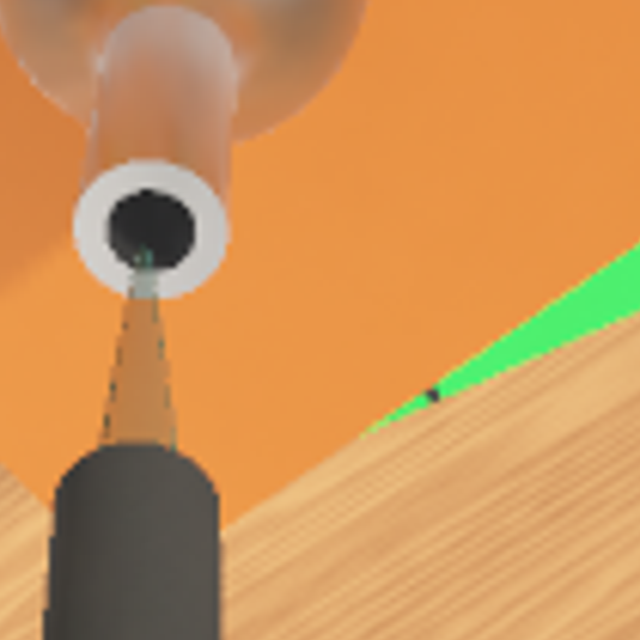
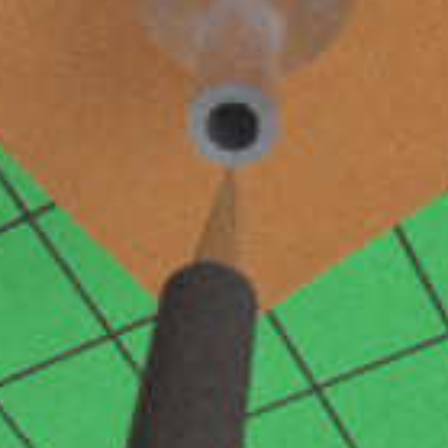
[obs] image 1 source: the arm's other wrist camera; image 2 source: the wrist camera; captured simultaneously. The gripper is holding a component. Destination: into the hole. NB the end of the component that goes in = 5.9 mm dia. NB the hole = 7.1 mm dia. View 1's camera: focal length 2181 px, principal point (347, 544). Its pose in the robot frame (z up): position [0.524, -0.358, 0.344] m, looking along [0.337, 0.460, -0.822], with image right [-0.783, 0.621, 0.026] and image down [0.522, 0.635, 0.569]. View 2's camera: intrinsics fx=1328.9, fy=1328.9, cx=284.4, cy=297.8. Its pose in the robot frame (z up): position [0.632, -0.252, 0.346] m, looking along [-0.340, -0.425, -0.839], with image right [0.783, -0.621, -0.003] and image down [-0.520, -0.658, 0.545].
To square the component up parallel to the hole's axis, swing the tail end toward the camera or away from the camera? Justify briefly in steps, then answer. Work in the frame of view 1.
If it were straight, the component would be seen about 27° from end-on
It's seen about 29° from end-on
Its tail end leans 29 - 27 = 2° away from the camera, so its leading end points toward the camera
Answer: toward
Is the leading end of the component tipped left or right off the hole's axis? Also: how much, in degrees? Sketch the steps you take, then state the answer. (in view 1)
Leading end at (143, 255)
30 mm back along its center line: (137, 490)
If it were straight, that would be at (119, 476)
The difference has a component of 18.9 px right
At about 16.06 px/mm, that's 18.9 / 16.06 = 1.2 mm
Its tail end leans asin(1.2 / 30) = 2° that way, so its leading end points left
Answer: left, 2°
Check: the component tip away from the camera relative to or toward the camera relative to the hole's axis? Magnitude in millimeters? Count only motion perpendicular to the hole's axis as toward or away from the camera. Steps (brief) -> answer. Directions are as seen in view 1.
View 1: leading end at (143, 255), hole at (150, 231)
View 2: leading end at (231, 170), hole at (232, 126)
Let g be the gap along the axis, d the offset away from view 1's camera, and s the offset to the right in view 1
s ≈ -0.3 mm
In view 1 it looks 1.8 mm out along the axis: 0.45 g + 0.89 d = 1.8
In view 2 it looks 5.4 mm out along the axis: 0.43 g - 0.9 d - 0.05 s = 5.4
Solving: g = 8.1 mm, d = -2.1 mm
Answer: toward, 2.1 mm
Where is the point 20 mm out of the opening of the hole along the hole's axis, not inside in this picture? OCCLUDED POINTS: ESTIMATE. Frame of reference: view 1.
(137, 361)
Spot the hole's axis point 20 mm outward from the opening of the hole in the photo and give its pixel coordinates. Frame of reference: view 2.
(226, 202)
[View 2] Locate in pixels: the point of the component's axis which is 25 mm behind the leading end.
(214, 270)
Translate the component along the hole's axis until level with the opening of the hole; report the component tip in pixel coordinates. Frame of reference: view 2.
(233, 141)
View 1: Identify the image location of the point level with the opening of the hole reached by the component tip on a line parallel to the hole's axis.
(149, 207)
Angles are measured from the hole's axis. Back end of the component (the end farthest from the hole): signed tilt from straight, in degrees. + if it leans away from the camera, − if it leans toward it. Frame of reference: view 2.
-2°
